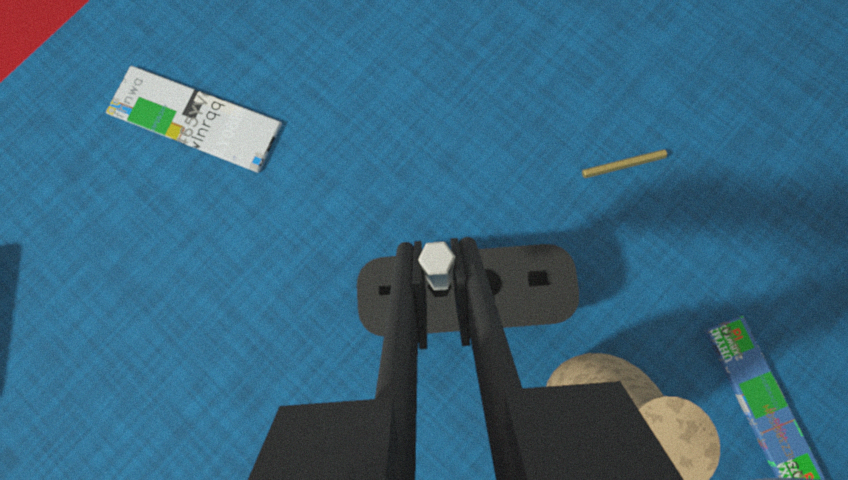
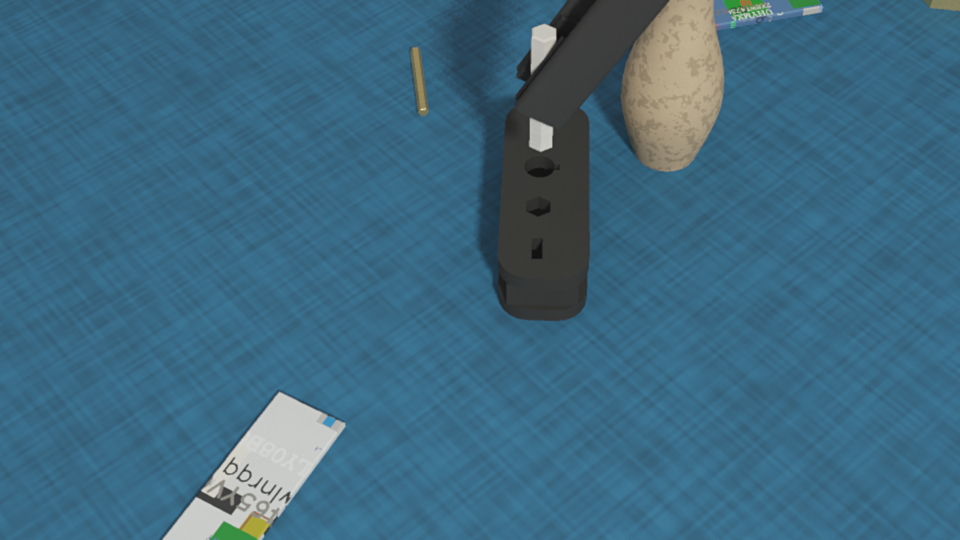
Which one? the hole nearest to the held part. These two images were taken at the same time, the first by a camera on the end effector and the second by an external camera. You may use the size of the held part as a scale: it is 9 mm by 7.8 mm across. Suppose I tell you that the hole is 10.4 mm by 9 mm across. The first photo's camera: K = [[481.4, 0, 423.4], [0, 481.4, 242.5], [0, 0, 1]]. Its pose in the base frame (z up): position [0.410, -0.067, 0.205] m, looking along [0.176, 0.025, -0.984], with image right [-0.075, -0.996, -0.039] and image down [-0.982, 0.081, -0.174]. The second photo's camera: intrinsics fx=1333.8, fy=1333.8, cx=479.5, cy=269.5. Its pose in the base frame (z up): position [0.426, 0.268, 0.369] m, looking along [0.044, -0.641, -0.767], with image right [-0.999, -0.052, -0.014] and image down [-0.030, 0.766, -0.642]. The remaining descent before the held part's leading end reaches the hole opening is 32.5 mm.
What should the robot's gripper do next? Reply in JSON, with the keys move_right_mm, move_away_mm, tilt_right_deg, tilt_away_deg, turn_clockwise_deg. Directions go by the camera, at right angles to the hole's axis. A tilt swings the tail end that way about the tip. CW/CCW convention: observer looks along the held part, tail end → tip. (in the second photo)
{"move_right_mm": -0.2, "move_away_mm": -0.2, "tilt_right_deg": 0, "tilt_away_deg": 1, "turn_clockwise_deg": 0}
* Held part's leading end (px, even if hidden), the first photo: (439, 278)
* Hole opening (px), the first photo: (439, 286)
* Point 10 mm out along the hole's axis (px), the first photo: (439, 283)
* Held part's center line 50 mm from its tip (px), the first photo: (436, 258)
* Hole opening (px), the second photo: (538, 206)
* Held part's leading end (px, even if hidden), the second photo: (540, 143)
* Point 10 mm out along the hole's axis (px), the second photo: (538, 187)
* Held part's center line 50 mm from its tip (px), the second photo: (543, 33)
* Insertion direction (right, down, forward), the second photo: [0.01, 0.64, 0.77]
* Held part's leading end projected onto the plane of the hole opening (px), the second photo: (539, 206)
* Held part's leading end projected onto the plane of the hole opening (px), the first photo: (440, 286)
